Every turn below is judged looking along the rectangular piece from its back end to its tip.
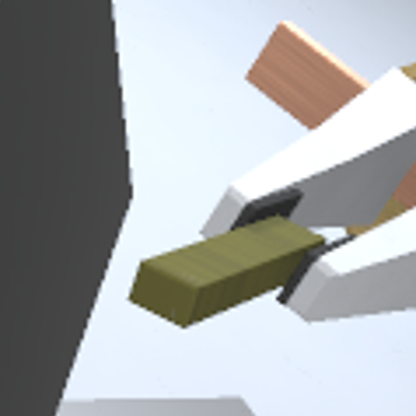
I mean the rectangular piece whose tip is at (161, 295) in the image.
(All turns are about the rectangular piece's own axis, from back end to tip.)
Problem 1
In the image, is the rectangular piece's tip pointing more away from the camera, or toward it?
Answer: Toward
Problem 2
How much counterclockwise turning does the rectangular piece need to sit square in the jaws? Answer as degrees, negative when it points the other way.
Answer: 15
